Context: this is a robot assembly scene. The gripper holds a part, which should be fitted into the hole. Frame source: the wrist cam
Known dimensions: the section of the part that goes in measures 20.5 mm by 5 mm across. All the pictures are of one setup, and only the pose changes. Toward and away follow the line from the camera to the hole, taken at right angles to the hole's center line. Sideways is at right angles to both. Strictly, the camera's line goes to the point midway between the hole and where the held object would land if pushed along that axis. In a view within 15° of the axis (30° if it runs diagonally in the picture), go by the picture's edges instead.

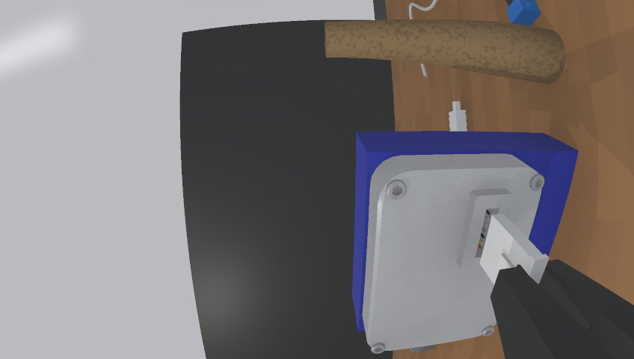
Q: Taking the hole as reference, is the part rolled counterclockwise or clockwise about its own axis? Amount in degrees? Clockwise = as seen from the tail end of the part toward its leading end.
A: 0 degrees

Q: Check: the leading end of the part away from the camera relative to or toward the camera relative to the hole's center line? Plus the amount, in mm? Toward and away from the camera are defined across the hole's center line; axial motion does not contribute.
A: 0.0 mm

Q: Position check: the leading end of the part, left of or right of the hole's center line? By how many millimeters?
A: 0.0 mm
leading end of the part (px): (491, 239)
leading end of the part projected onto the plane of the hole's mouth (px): (487, 233)

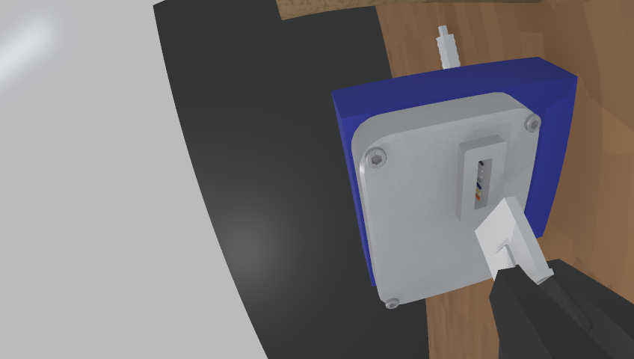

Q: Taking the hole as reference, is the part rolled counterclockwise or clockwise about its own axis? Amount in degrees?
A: 16 degrees clockwise

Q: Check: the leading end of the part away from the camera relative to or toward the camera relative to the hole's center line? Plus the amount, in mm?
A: 4.6 mm away

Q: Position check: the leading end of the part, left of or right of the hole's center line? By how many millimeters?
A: 2.9 mm left
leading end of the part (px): (493, 213)
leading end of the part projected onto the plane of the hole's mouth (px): (482, 197)

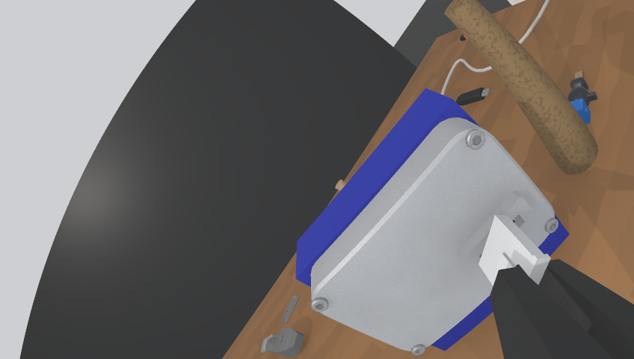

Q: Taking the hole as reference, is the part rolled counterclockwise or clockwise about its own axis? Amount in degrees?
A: 33 degrees counterclockwise

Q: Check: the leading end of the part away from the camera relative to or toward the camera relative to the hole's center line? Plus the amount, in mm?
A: 3.8 mm toward

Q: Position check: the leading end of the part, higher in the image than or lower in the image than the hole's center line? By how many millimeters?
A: 3.2 mm lower
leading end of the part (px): (492, 240)
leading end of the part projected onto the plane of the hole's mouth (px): (491, 239)

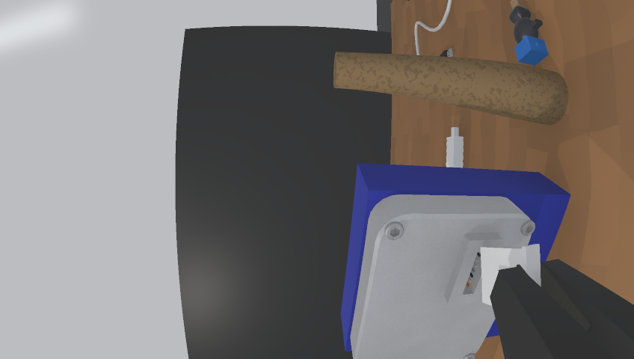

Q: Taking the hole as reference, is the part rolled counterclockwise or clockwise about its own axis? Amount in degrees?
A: 5 degrees counterclockwise

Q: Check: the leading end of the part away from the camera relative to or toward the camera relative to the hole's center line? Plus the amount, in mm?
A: 3.4 mm toward

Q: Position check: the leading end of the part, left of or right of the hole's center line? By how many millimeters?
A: 3.5 mm right
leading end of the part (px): (486, 273)
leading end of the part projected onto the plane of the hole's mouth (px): (480, 263)

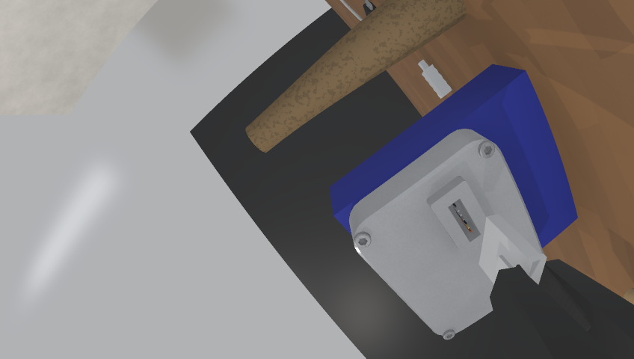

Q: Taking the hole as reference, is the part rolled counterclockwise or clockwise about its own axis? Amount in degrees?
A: 32 degrees clockwise

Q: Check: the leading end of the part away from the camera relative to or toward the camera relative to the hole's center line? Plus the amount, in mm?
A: 3.6 mm away

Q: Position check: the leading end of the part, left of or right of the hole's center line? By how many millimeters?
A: 2.4 mm right
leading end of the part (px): (488, 239)
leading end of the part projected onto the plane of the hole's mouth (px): (474, 222)

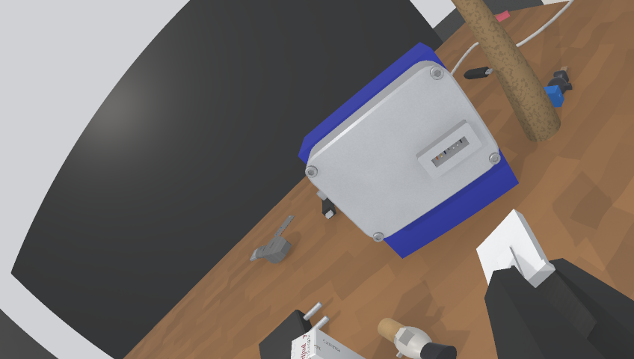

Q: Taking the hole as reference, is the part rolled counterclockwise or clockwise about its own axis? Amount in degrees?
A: 21 degrees counterclockwise

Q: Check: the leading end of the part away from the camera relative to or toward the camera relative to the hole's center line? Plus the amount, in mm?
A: 4.1 mm away

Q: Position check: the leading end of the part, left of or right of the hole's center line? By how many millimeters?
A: 1.4 mm right
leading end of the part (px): (498, 231)
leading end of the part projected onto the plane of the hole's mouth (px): (456, 156)

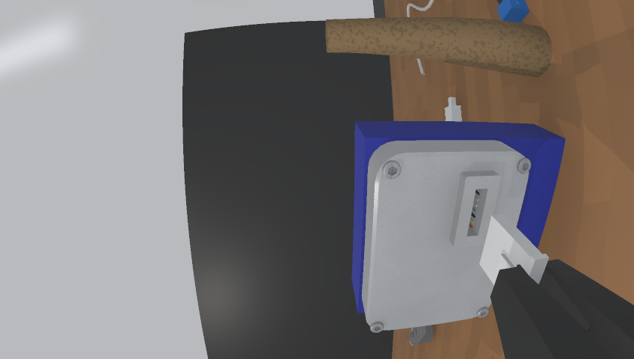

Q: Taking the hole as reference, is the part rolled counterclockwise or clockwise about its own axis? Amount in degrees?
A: 0 degrees

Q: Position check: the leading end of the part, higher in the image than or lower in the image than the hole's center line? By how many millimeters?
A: 2.6 mm lower
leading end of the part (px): (490, 239)
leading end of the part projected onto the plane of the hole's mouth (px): (473, 218)

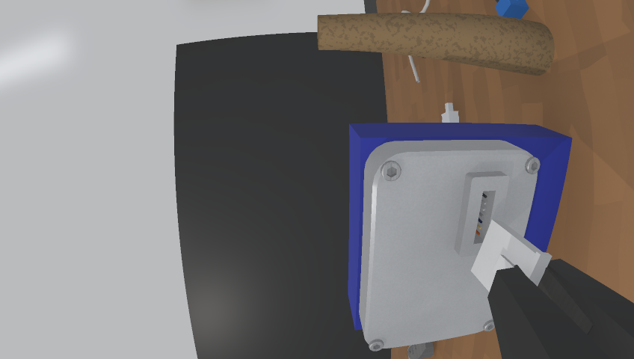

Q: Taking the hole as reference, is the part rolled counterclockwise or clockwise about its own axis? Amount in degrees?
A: 15 degrees clockwise

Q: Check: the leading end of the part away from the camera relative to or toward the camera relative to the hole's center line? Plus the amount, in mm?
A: 6.0 mm away

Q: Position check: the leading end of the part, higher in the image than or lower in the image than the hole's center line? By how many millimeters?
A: 6.7 mm lower
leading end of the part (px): (486, 246)
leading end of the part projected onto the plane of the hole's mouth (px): (480, 239)
